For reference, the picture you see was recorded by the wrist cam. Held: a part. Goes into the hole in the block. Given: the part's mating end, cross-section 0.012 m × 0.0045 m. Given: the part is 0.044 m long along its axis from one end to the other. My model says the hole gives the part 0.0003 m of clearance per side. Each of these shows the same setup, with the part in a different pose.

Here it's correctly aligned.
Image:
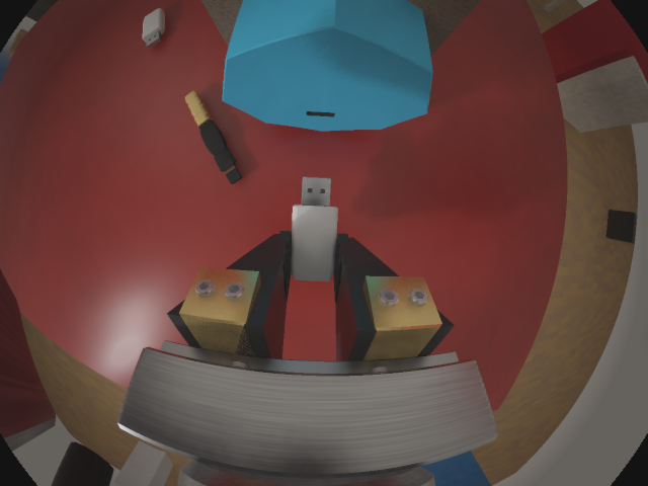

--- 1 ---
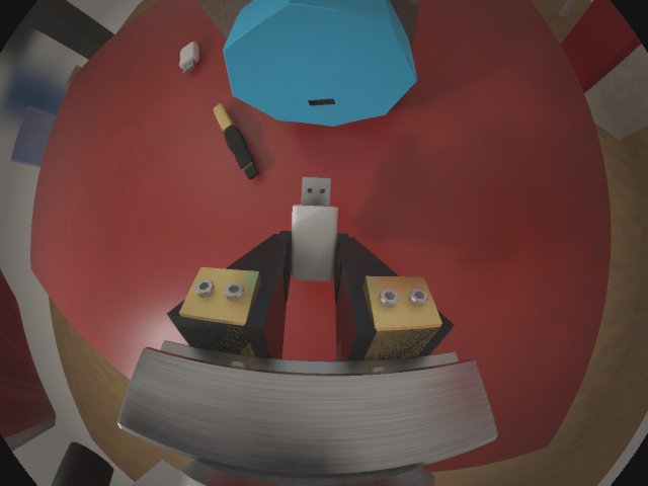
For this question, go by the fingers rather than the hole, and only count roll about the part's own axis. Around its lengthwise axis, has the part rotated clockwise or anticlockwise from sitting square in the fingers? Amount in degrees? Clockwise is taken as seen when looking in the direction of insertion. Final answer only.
1.1° anticlockwise
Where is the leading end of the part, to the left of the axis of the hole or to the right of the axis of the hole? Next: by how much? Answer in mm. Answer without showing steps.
0 mm
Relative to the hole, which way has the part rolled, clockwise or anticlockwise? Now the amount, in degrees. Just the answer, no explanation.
12.2° clockwise
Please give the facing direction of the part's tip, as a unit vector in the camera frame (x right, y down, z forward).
[0.05, -0.99, -0.15]

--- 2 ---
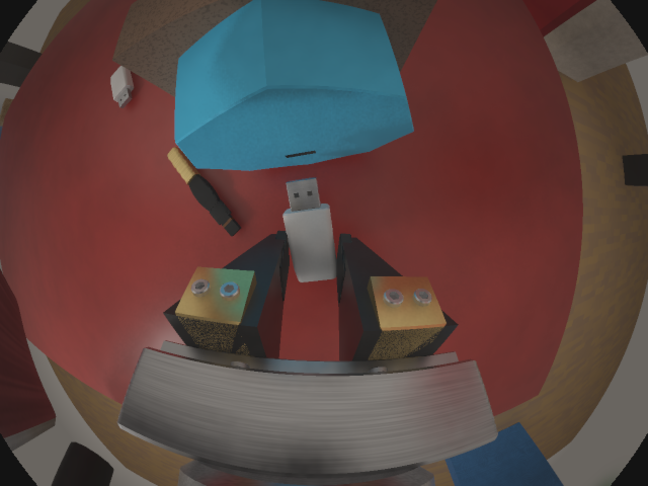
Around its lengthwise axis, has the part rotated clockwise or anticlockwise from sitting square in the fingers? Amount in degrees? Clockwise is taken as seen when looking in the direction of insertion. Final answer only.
2.2° anticlockwise
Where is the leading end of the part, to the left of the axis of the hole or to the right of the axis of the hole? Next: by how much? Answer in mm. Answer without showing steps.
1 mm left
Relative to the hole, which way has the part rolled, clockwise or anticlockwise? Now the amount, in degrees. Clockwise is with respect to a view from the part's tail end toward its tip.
0.4° anticlockwise
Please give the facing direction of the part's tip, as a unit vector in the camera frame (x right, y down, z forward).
[-0.14, -0.92, -0.38]
